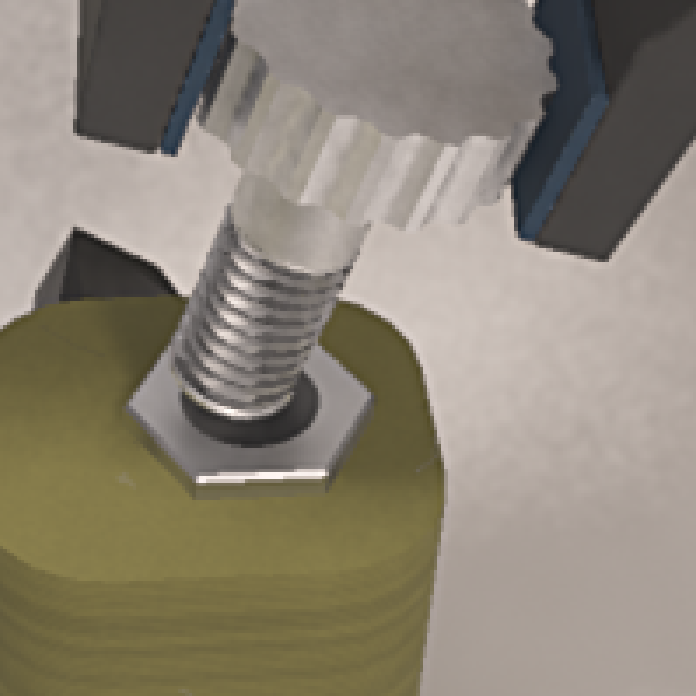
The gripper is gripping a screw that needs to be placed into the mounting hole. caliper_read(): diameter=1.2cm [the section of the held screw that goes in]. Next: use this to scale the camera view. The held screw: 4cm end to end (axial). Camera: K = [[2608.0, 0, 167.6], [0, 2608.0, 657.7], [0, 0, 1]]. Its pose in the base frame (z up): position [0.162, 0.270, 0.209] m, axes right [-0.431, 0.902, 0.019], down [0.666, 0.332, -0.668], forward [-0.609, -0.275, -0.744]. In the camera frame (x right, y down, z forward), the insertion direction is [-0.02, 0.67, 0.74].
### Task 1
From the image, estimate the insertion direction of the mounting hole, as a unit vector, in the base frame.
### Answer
[0.00, 0.00, -1.00]
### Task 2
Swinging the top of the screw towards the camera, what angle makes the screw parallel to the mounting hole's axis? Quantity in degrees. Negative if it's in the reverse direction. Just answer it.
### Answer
-2
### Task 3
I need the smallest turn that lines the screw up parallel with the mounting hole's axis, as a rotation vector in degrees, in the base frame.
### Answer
[15, 5, 0]
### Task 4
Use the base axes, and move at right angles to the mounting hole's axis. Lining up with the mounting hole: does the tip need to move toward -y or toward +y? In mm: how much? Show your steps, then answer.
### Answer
Move to the right ≈ 2.0 mm, along [-0.38, 0.92, 0.00]
Move further from the camera ≈ -0.2 mm, along [-0.92, -0.38, 0.00]
y: 2.0 × 0.92 + -0.2 × -0.38 = 1.9 mm
Final answer: +y, 1.9 mm
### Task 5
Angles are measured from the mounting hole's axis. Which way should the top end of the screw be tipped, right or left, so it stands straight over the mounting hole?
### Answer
It should be tipped left.
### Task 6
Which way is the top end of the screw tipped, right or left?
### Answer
It's tipped right.
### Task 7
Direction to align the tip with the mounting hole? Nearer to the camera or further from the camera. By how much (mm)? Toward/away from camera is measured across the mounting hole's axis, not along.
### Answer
nearer, 0.2 mm
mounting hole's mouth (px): (250, 399)
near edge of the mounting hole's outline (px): (247, 447)
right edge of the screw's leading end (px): (289, 389)
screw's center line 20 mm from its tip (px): (302, 209)
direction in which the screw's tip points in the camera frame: [-0.29, 0.61, 0.74]
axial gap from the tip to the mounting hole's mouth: 2.8 mm
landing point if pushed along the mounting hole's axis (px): (228, 396)
